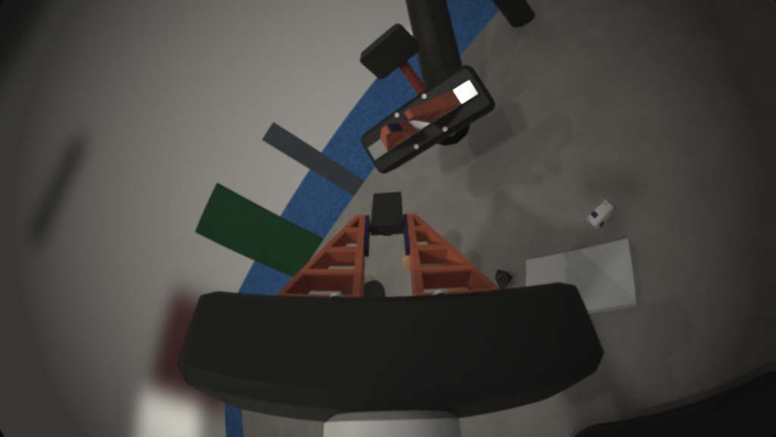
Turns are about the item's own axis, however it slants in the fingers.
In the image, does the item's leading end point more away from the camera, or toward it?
away
